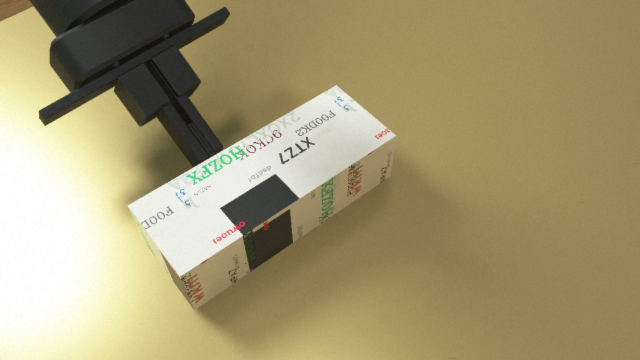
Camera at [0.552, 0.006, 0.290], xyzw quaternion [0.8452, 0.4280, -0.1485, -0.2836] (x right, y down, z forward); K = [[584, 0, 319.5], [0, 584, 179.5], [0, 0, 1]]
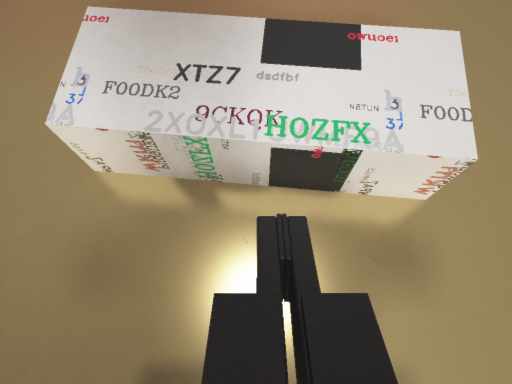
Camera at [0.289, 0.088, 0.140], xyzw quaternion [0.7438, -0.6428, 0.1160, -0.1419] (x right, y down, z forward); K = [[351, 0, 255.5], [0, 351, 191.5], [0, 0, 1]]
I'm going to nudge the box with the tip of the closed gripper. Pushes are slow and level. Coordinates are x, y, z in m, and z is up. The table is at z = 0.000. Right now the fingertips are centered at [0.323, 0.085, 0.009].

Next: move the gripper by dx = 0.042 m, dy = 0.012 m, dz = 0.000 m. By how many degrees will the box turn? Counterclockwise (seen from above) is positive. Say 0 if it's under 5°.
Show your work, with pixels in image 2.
The push goes from [280, 234] to [264, 135].
In image 2, it goes mostly up.
The center of mass is at [262, 106]. Projected to the push's height, it's at [262, 120].
The push's line passes through the center of mass.
Pushing up, through the center of mass, slides it with almost no turn.
Answer: 0
